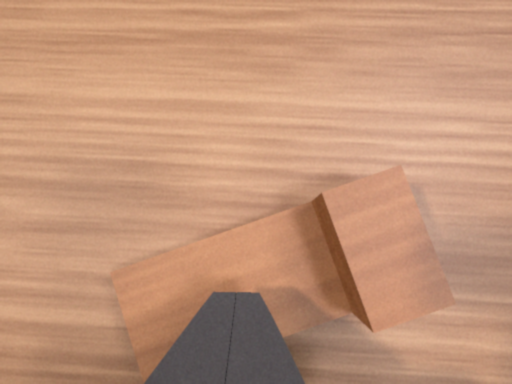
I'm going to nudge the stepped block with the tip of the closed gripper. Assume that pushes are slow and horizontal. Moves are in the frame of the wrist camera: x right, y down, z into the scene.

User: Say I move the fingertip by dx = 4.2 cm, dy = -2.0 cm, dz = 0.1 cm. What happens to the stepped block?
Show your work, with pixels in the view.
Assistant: The push goes from (237, 302) to (372, 238).
In the view, it goes mostly right.
The center of mass is at (304, 266). Projected to the push's height, it's at (309, 271).
The push's line passes through the center of mass.
Pushing right, through the center of mass, slides it with almost no turn.
Answer: It slides along with almost no turn.
